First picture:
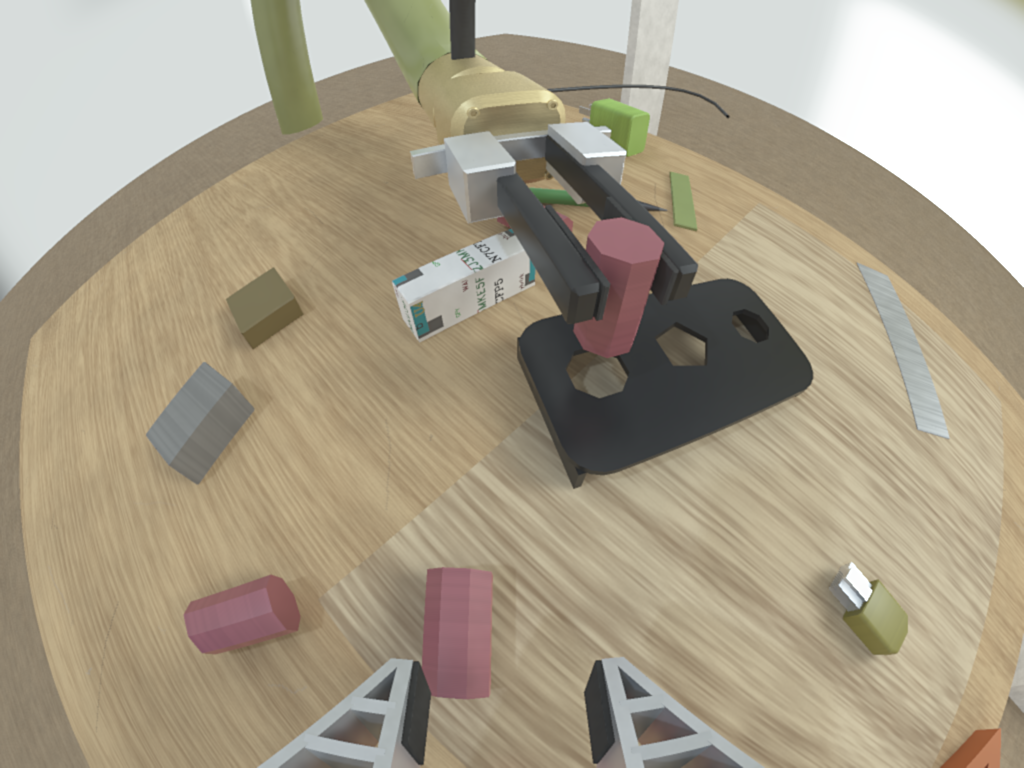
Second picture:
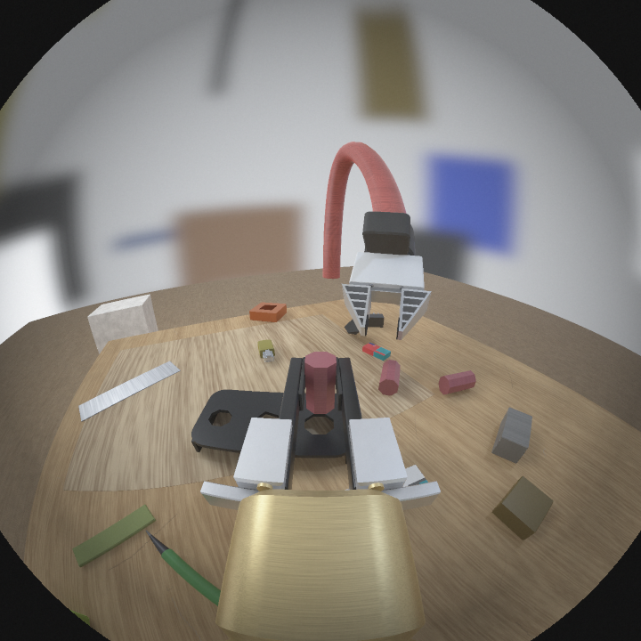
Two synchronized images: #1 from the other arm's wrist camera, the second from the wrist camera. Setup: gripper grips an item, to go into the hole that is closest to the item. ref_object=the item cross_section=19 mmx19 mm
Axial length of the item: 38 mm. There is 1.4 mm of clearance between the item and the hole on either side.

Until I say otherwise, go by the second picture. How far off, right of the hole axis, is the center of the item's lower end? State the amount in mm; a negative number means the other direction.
1

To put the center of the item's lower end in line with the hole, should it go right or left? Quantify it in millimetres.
1 mm left
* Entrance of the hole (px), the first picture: [597, 370]
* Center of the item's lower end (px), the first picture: [604, 333]
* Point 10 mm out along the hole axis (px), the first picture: [602, 353]
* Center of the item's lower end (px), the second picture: [320, 404]
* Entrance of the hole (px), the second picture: [319, 423]
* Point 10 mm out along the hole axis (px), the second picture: [319, 414]
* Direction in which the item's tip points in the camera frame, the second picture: [-0.01, 0.93, 0.37]
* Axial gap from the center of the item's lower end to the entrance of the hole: 20 mm
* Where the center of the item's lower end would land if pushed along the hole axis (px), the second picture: [320, 424]
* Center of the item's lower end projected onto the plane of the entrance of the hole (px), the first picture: [595, 370]
